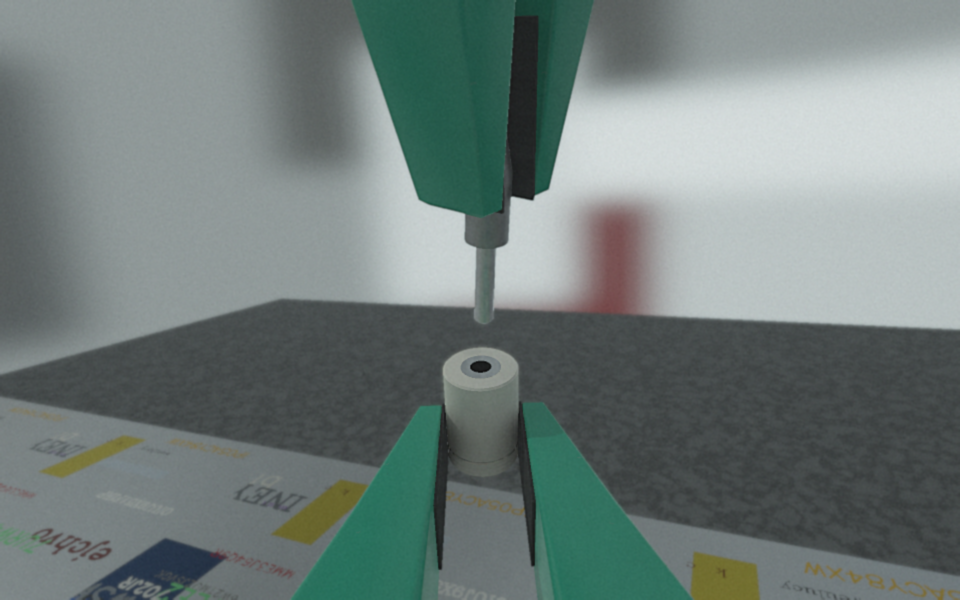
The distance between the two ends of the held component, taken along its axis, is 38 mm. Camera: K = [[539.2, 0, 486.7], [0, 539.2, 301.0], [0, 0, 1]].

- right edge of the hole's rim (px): (491, 366)
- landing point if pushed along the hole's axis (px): (484, 359)
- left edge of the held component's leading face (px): (476, 320)
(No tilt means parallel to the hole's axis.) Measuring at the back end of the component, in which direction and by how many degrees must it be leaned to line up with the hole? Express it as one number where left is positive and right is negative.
+3°
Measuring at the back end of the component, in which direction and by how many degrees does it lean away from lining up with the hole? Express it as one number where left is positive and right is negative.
-3°
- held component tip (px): (483, 320)
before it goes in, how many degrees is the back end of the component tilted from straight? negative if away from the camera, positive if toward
+2°
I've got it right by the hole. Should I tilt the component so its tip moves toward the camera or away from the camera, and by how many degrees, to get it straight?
Tip toward the camera, 2°
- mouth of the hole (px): (480, 366)
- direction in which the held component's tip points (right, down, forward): [-0.03, 0.87, 0.49]
